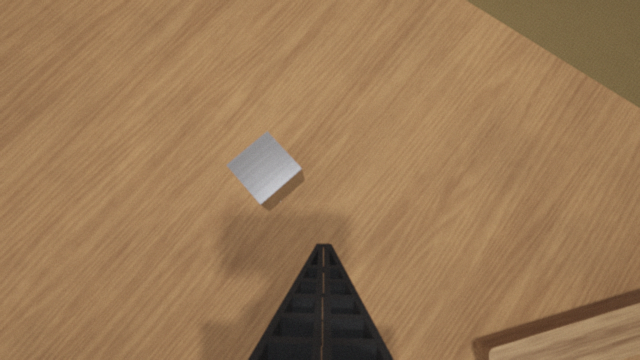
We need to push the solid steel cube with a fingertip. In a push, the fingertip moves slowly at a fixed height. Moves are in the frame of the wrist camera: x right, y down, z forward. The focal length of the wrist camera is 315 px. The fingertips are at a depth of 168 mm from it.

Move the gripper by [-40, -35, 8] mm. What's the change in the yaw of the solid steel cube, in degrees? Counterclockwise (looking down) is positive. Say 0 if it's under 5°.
-37
